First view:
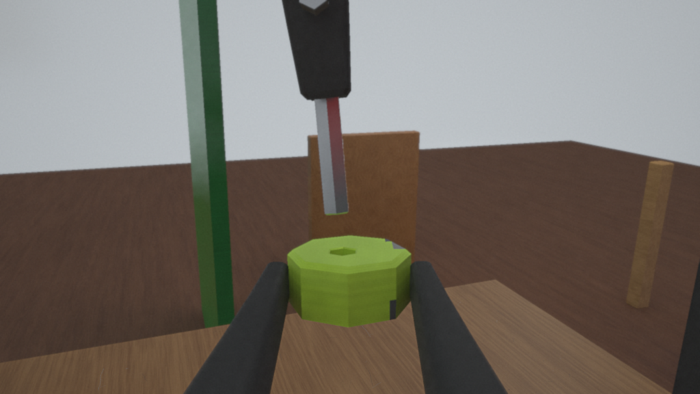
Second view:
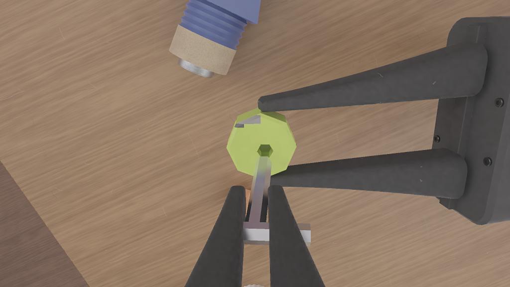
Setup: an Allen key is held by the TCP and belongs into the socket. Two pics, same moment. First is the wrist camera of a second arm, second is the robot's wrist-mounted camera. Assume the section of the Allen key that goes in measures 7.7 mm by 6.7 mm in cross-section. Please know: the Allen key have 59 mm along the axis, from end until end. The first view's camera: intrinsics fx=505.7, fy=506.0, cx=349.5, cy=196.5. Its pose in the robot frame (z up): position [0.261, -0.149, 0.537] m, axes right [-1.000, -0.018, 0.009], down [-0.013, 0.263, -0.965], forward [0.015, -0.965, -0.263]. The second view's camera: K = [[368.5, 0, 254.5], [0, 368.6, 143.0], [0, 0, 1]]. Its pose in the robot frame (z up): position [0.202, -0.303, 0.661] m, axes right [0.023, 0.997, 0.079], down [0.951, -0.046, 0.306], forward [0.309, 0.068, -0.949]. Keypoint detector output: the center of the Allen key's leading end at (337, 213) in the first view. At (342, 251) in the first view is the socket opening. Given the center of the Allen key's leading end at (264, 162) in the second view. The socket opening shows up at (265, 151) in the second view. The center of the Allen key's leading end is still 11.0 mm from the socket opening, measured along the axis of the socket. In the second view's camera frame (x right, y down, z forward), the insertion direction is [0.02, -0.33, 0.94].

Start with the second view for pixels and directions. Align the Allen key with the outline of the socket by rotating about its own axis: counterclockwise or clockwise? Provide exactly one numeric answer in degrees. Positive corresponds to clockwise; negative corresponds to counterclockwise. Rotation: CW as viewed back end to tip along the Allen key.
0
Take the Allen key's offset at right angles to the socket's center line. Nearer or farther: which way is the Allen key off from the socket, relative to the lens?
Farther
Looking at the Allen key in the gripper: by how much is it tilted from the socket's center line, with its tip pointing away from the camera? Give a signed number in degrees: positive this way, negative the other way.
-4
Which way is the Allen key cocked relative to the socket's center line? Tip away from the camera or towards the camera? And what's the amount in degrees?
towards, 4°
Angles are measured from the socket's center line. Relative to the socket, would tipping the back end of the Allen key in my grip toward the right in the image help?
Yes
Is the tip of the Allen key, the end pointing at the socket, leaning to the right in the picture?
Yes
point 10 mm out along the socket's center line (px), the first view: (342, 217)
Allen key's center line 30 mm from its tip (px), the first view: (327, 107)
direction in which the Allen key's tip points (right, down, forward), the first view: [0.08, 0.99, 0.10]
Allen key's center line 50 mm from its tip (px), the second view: (255, 223)
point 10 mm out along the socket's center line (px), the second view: (265, 158)
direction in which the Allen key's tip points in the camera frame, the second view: [0.09, -0.40, 0.91]
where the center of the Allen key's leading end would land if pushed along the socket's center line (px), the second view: (263, 154)
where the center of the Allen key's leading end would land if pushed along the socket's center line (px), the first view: (337, 250)
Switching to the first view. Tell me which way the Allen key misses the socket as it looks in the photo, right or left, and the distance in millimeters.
Left, 1 millimeter
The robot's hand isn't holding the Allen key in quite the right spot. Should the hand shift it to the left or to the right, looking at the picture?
It should shift it to the right.
